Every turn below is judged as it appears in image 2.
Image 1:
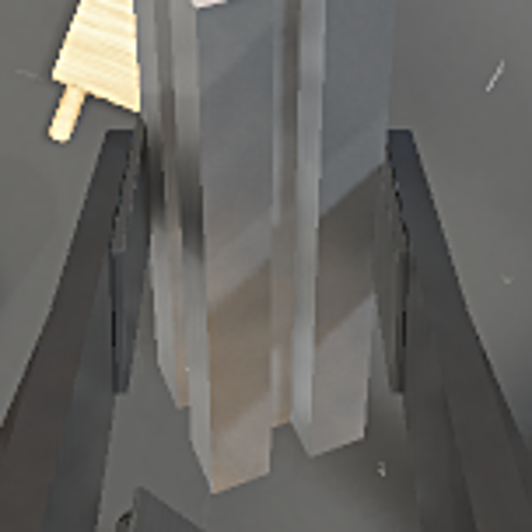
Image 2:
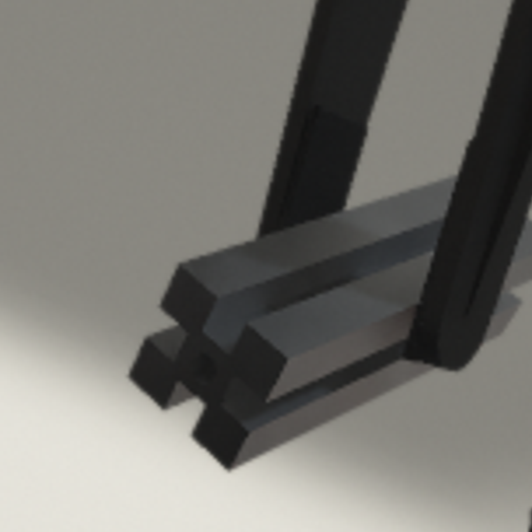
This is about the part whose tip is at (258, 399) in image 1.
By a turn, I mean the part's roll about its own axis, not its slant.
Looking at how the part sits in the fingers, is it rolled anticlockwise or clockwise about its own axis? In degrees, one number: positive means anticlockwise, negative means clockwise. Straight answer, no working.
-22.4
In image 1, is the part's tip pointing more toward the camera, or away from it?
Away
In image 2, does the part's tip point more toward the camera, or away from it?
Toward
